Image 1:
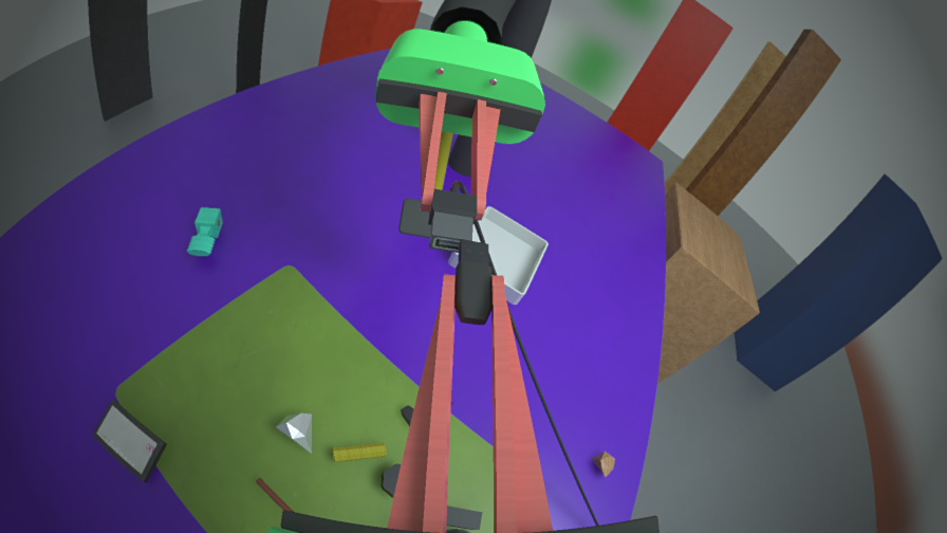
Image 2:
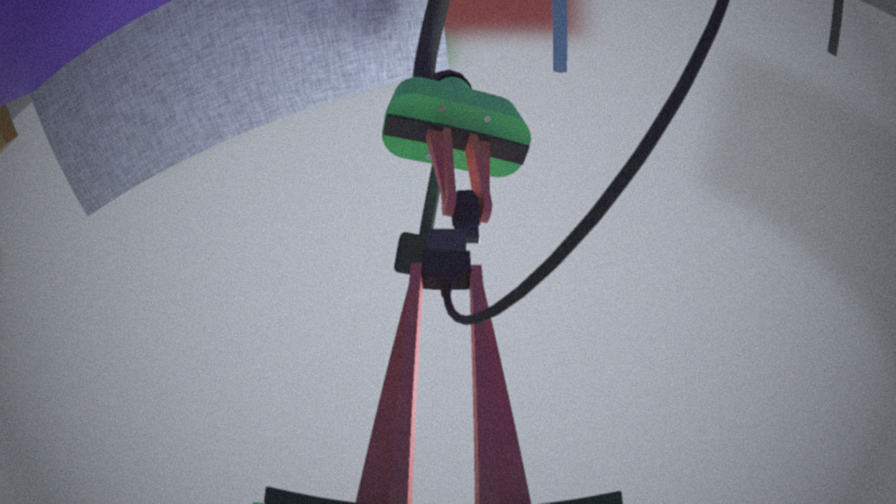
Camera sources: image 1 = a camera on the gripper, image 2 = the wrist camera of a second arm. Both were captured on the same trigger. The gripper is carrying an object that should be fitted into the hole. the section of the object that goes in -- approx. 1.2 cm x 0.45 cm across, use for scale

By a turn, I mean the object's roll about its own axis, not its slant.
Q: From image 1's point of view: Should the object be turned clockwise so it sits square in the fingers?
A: No

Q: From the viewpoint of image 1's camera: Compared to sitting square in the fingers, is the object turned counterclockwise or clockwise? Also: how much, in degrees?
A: Clockwise, 16 degrees

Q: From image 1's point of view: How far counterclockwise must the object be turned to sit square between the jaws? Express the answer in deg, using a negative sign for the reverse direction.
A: 16
